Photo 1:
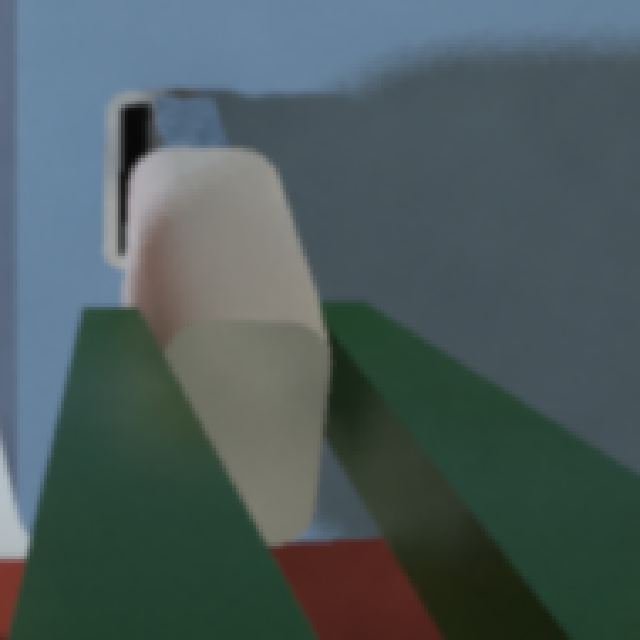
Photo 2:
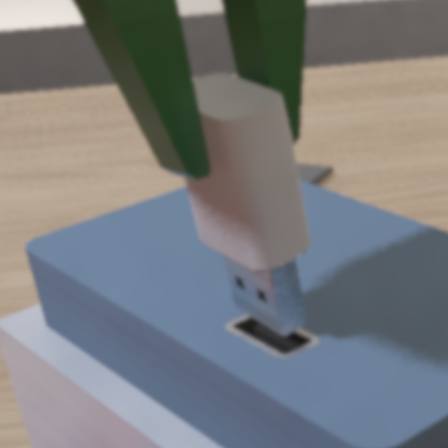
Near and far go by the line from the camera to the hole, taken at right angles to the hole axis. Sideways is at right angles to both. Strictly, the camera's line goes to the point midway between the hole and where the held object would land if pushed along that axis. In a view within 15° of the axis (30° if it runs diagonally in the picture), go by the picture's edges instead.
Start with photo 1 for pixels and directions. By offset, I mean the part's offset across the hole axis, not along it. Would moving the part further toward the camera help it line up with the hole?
No

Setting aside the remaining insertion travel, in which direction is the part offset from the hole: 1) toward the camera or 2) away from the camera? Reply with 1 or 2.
1

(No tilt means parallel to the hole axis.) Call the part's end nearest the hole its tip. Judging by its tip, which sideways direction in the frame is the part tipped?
Right

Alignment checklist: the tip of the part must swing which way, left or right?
left

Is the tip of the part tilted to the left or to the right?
The tip is tilted to the right.

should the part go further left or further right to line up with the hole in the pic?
further left

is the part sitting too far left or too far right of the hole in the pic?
too far right
